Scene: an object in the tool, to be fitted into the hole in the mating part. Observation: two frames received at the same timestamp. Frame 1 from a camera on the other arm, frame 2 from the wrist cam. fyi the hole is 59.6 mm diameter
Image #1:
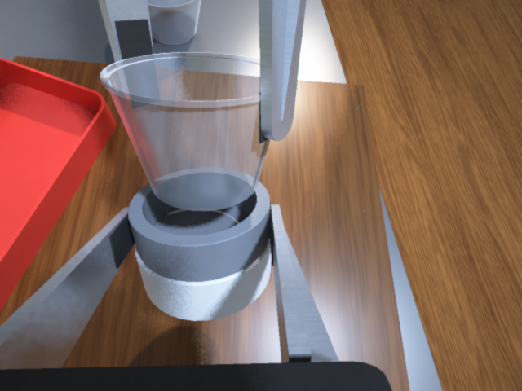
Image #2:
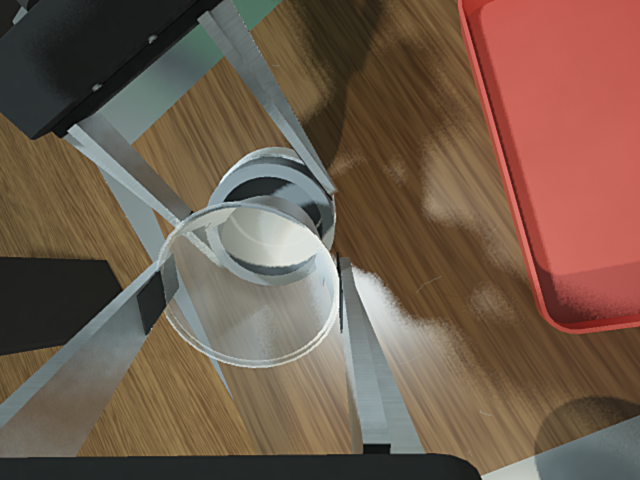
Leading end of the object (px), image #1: (205, 179)
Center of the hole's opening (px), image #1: (200, 199)
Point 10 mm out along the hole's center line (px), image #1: (199, 183)
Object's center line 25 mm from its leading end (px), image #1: (203, 135)
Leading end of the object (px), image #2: (269, 244)
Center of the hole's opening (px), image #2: (270, 228)
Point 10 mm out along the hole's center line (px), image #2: (268, 234)
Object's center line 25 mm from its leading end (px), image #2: (260, 263)
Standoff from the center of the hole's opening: 9.3 mm
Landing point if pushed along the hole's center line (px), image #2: (271, 237)
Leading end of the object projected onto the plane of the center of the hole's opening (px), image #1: (207, 194)
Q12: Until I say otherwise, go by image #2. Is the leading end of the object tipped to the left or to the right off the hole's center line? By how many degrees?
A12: 3° right
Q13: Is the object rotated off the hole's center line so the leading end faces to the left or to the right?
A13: Right
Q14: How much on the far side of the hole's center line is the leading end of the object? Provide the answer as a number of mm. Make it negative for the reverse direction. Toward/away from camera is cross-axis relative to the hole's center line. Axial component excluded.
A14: 5.1
